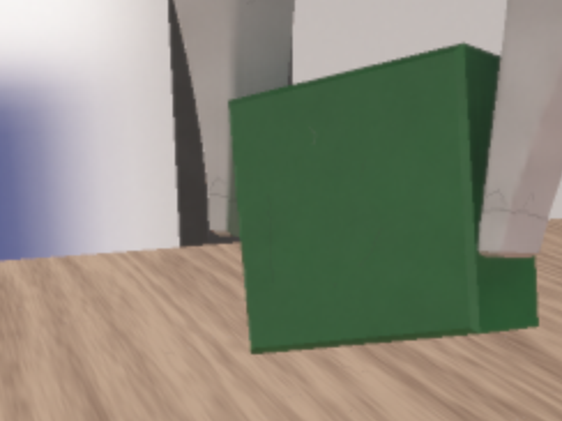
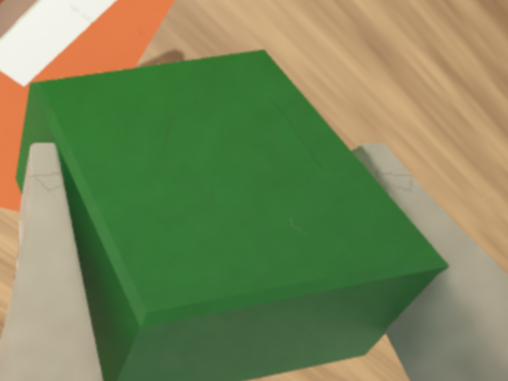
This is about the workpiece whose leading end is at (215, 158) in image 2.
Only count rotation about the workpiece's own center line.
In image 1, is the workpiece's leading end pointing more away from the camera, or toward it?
toward

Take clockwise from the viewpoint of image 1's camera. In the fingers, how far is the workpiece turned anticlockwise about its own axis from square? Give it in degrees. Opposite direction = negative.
+11

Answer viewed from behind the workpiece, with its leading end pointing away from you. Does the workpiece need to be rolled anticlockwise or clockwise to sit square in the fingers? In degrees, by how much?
anticlockwise, 11 degrees
